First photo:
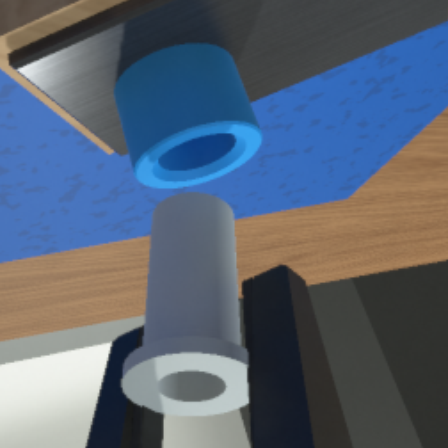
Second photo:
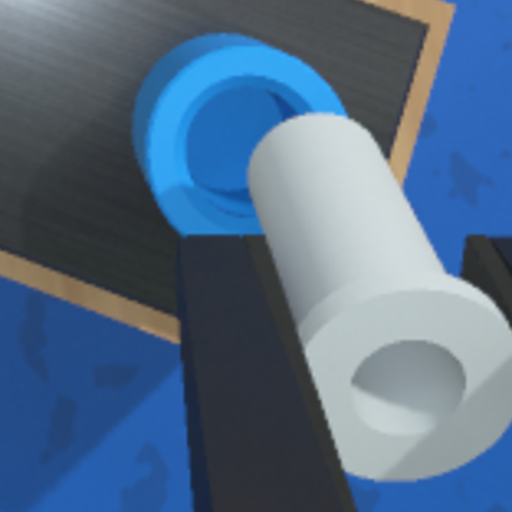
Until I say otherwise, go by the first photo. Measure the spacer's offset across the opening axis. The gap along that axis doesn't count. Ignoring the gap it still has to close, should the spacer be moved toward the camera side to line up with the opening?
Yes

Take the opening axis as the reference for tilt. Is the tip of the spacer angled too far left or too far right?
Too far right

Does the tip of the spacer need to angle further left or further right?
Further left

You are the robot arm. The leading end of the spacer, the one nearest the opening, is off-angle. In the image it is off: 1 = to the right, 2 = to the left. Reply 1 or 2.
1

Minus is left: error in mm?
-3.8 mm

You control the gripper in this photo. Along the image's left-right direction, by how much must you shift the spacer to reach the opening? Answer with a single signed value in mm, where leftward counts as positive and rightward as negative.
-3.8 mm

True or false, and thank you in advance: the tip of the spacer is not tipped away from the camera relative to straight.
False

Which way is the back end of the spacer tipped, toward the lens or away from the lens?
Toward the lens
